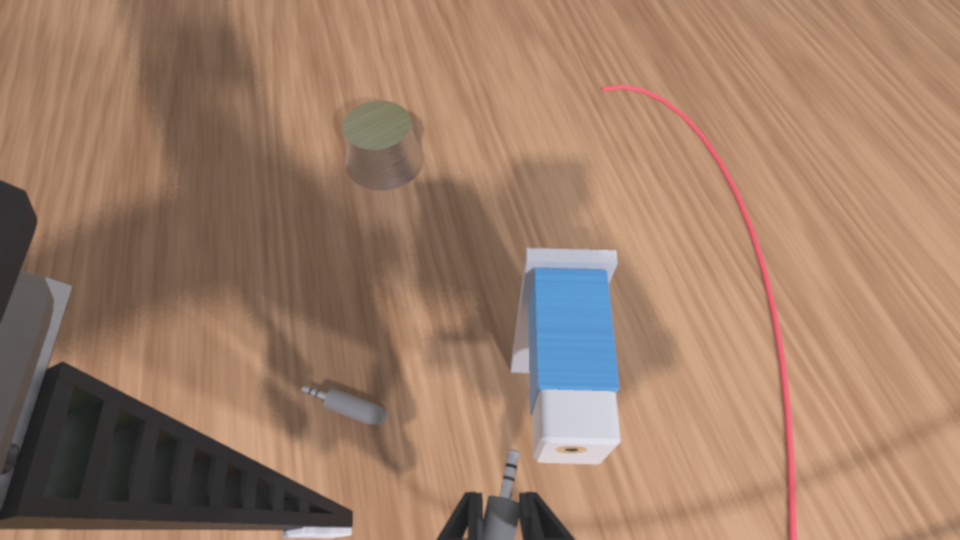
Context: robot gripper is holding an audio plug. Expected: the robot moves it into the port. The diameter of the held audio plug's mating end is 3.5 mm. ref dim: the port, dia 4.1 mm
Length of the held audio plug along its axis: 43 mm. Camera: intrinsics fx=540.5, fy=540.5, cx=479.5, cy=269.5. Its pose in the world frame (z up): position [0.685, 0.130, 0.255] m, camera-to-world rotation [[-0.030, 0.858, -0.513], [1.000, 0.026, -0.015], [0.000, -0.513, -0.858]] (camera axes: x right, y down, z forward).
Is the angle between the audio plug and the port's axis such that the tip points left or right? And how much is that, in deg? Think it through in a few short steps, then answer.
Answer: Tip at (514, 450)
20 mm back along its center line: (500, 523)
If it were straight, that would be at (514, 525)
The difference has a component of 14.4 px left
At about 3.62 px/mm, that's 14.4 / 3.62 = 4.0 mm
Its back end leans asin(4.0 / 20) = 12° that way, so its tip points right
=> 12 deg right
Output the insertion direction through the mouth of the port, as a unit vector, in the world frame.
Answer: [-1.00, 0.00, 0.00]
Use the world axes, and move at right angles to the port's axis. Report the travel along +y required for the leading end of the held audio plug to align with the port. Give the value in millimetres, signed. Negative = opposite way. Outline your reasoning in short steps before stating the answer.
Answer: Move right ≈ 16.6 mm, along [0.00, 0.99, 0.11]
Move to the far side ≈ 0.2 mm, along [0.00, 0.11, -0.99]
y: 16.6 × 0.99 + 0.2 × 0.11 = 16.5 mm
=> 16.5
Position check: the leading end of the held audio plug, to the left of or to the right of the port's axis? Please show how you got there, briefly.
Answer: Tip at (514, 450), port at (571, 449)
Gap along the axis ≈ 0.4 mm
Pushed straight in, it lands at (514, 449)
Its miss has a component of 56.9 px left
Scale that way ≈ 3.43 px/mm
Offset = 56.9 / 3.43 = 16.6 mm
=> Left
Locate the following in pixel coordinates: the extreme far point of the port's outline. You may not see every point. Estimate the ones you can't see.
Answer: (571, 451)
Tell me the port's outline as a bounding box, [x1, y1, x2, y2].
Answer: [564, 448, 578, 451]
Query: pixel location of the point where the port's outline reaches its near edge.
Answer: (571, 448)
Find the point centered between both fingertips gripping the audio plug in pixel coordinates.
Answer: (500, 505)
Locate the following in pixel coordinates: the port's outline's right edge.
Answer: (578, 449)
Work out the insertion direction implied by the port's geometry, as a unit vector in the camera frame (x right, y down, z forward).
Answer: [0.03, -0.86, 0.51]
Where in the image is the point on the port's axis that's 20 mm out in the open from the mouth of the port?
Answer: (575, 525)
